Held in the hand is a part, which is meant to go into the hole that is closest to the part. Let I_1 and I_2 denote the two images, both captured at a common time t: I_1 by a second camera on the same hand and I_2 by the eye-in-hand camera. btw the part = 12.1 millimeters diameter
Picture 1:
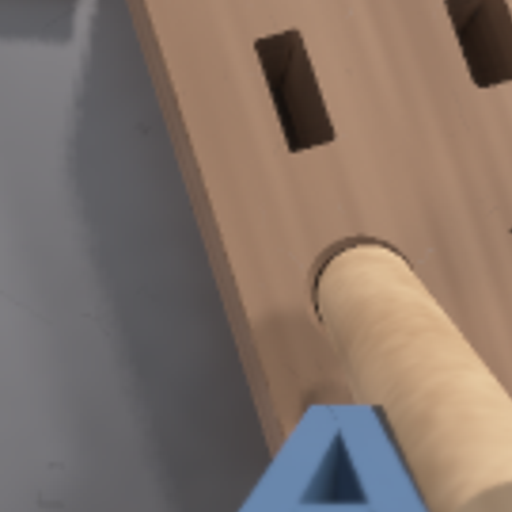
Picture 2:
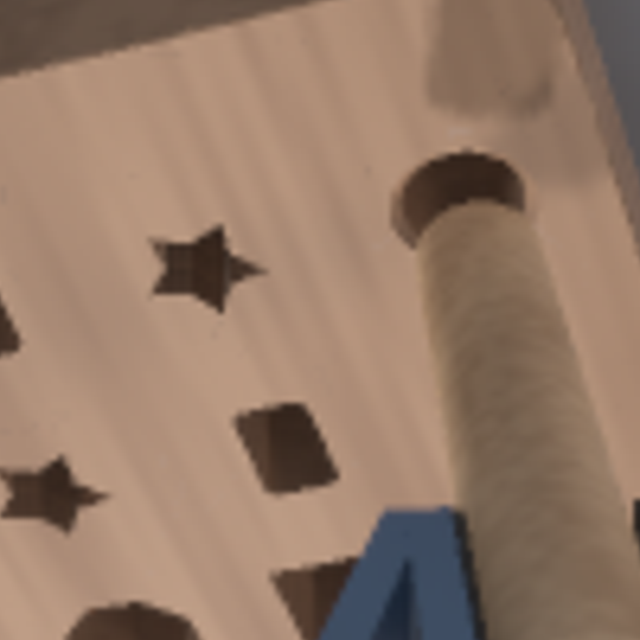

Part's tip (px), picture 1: x=367, y=295
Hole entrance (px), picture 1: x=362, y=293
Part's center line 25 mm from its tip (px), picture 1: x=398, y=349
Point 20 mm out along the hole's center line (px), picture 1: x=386, y=273
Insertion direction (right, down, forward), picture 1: [-0.01, 0.07, 1.00]
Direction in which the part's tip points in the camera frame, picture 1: [0.00, -0.25, 0.97]
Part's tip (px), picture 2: x=479, y=259
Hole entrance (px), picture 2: x=464, y=207
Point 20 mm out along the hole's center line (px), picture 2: x=478, y=344
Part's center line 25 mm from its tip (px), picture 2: x=505, y=368
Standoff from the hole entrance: 9.6 mm
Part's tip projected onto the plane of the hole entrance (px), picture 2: x=472, y=197
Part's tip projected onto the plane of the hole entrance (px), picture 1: x=356, y=304
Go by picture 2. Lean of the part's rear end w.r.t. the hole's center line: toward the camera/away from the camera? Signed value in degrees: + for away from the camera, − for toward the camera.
-19
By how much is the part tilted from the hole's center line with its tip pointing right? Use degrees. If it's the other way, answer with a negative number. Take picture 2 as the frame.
-3
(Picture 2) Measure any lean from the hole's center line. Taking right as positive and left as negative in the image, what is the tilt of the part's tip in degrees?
-3°
